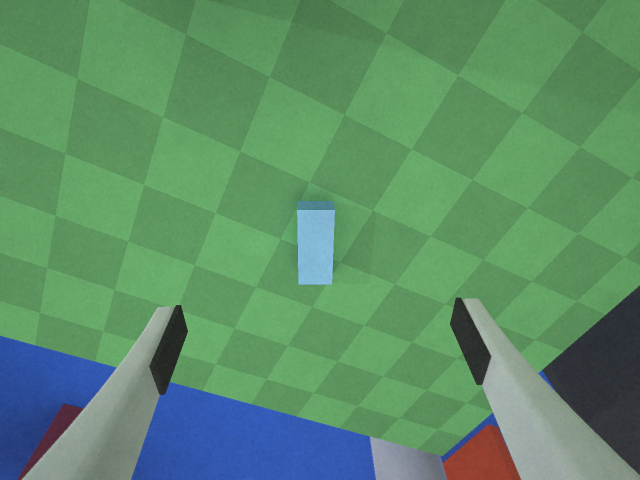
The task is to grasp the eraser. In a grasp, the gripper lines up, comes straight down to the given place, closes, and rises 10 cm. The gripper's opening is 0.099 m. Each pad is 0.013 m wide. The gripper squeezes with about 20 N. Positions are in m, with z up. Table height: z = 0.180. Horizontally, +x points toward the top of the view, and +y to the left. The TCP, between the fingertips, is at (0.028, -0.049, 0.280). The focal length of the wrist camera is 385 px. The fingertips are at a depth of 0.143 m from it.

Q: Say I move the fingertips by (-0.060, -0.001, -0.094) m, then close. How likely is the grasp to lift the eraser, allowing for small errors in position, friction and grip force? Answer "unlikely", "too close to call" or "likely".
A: too close to call

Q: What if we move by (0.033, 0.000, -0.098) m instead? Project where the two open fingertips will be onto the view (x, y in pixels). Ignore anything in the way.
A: (222, 144) and (405, 141)

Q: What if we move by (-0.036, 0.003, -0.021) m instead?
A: (205, 343) and (418, 337)
